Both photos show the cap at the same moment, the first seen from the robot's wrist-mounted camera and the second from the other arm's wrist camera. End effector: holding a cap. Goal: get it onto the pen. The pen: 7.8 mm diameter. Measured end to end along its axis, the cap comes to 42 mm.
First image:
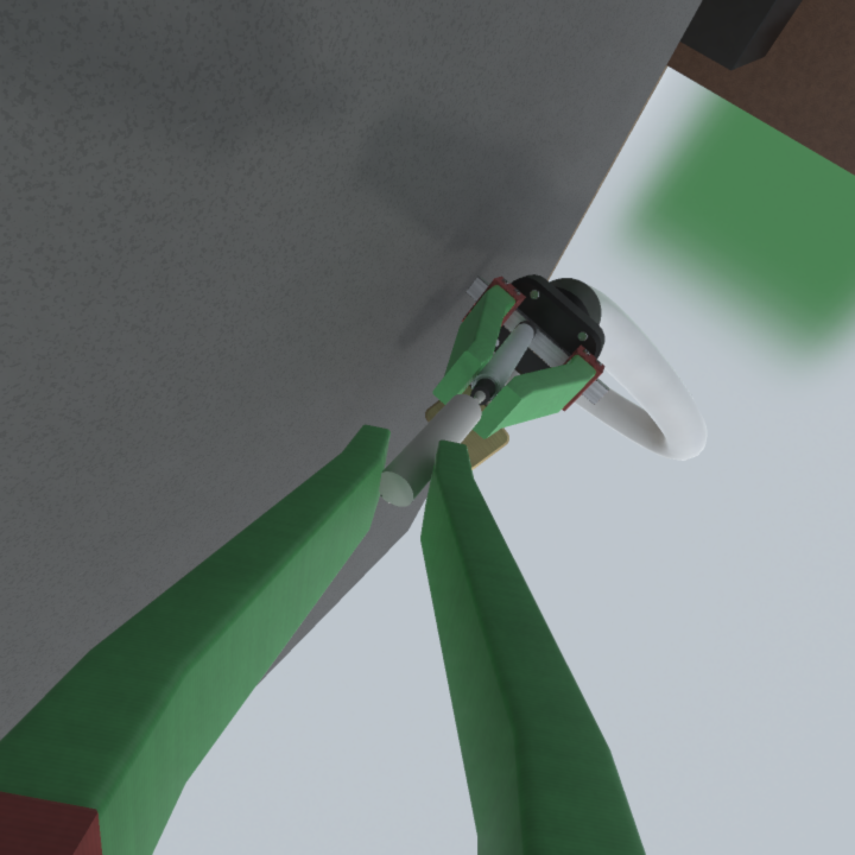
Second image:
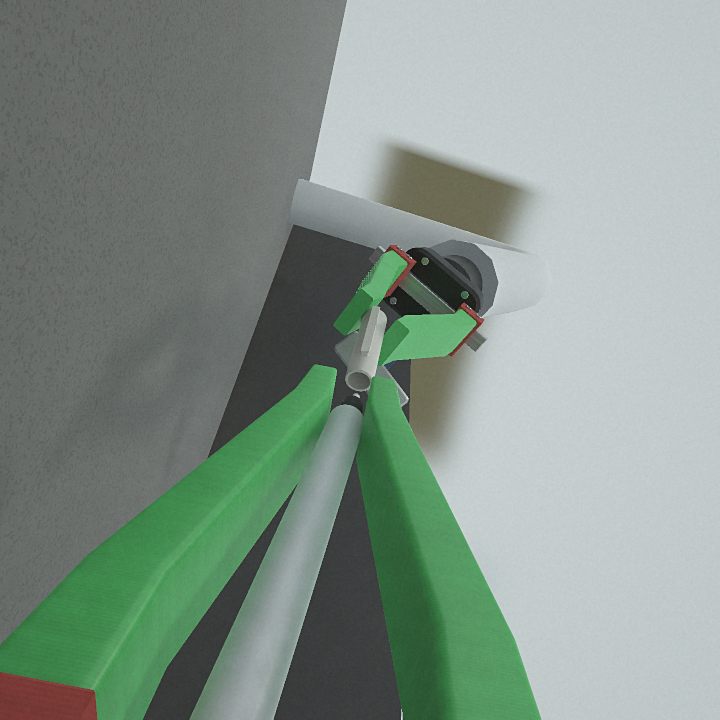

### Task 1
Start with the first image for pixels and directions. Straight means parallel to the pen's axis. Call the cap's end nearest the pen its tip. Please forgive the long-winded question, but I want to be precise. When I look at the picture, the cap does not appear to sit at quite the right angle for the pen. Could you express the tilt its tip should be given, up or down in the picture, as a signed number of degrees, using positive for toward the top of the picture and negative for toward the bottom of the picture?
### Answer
-11°

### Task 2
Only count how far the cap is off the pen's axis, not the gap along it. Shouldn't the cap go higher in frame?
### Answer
No

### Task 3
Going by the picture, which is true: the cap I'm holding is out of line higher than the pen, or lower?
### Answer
higher

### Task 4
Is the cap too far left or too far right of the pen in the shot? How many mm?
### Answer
Right, 1.2 mm

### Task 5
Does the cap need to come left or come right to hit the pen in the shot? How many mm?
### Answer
Left, 1.2 mm

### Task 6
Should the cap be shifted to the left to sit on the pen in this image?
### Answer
Yes

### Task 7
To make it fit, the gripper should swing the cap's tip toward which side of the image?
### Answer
Left

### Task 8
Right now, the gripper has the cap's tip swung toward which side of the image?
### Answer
Right

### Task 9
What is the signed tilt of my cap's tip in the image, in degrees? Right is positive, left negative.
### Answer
11°
